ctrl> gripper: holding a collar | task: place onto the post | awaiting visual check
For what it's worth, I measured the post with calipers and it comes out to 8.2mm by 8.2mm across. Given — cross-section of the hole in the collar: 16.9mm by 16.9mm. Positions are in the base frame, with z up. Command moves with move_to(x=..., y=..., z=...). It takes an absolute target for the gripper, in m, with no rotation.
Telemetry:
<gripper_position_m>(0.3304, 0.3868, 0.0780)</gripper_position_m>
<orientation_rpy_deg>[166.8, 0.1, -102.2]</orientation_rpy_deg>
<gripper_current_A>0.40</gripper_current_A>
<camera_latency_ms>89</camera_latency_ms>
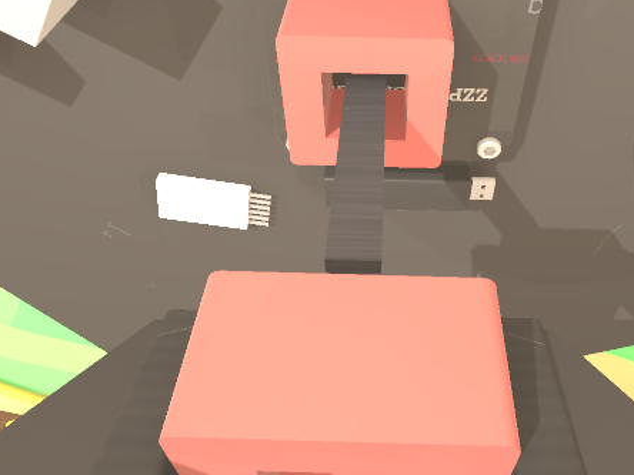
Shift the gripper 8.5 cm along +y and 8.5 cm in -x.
move_to(x=0.2454, y=0.4718, z=0.0780)
